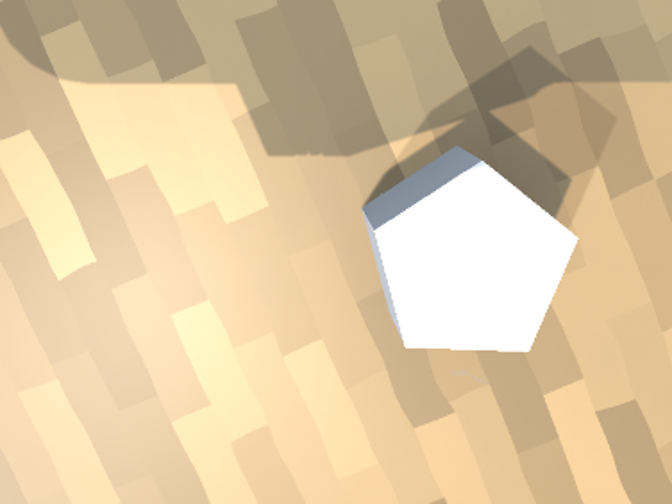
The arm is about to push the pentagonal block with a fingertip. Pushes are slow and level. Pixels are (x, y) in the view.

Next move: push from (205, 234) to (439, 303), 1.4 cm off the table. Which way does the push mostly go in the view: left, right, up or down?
right

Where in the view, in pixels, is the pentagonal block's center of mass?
(460, 252)

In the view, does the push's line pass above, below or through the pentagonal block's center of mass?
Below it

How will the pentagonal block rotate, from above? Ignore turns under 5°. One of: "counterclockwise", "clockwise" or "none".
counterclockwise
